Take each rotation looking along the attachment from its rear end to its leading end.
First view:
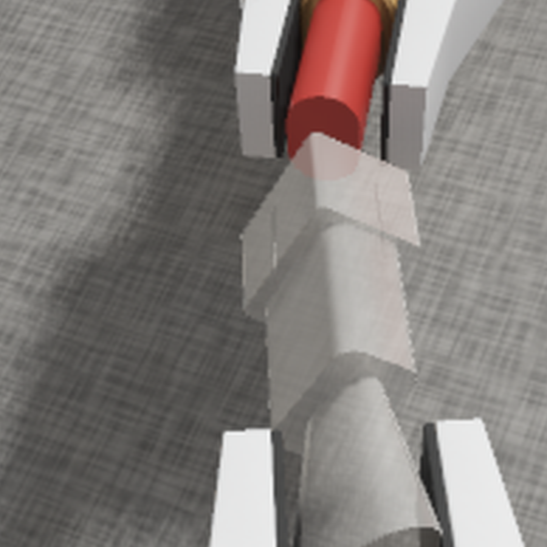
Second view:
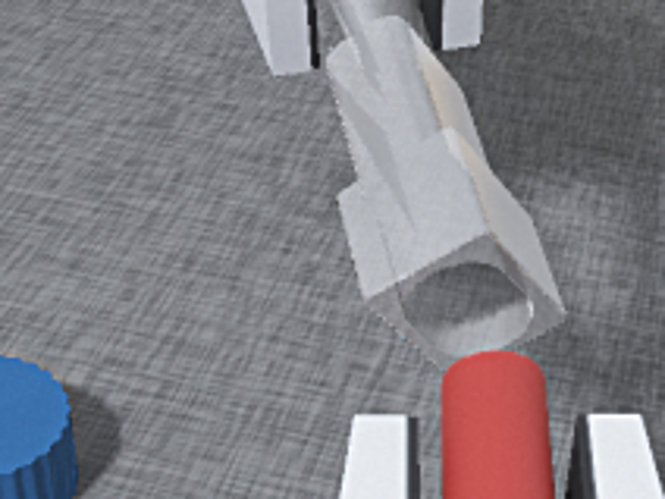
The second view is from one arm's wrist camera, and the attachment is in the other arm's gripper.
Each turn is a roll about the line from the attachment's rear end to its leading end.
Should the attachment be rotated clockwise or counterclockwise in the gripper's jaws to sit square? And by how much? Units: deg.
Counterclockwise, 31°
